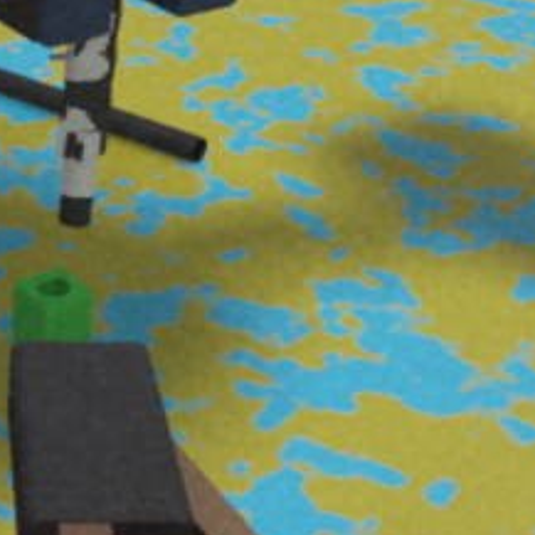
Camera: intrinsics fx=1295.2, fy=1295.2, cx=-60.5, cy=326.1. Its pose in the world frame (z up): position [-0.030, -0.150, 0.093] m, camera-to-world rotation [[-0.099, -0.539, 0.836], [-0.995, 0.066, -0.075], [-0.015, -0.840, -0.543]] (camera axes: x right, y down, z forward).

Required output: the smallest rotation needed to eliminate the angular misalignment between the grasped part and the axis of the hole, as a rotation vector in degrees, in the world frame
[-5, -9, 0]

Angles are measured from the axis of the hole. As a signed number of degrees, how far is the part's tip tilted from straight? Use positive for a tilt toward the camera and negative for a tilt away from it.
+9°

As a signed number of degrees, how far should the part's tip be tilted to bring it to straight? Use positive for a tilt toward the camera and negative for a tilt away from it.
-9°

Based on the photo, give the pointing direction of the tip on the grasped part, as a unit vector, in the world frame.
[-0.15, 0.09, -0.99]

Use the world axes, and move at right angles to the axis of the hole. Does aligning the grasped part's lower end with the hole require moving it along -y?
no

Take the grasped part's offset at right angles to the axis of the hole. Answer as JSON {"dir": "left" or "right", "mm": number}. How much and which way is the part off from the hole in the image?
{"dir": "right", "mm": 2.1}

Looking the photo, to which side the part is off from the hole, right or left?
Right

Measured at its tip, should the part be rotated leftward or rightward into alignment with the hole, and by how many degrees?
Rightward, 3°

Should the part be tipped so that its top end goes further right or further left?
left

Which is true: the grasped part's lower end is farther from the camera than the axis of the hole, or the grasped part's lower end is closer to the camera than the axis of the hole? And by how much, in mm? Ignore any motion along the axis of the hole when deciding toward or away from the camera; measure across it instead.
0.0 mm

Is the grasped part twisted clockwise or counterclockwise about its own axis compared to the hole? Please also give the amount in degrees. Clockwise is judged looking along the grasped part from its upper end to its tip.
Can't tell exactly from this view: probably between 13 deg clockwise and 22 deg counterclockwise. I'd look again from closer, or from another side.

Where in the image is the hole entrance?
(53, 286)

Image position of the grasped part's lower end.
(74, 222)

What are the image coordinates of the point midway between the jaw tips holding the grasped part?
(108, 7)

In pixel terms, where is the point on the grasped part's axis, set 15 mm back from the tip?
(87, 94)

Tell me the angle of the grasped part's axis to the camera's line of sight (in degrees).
71 deg

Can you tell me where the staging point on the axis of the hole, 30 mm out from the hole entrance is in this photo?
(62, 46)

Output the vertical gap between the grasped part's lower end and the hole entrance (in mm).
8.8 mm

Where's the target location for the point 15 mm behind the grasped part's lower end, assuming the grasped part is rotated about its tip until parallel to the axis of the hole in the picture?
(79, 100)

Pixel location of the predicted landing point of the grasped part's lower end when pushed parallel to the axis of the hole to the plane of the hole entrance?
(71, 287)

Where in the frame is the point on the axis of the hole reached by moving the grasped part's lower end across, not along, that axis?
(55, 221)
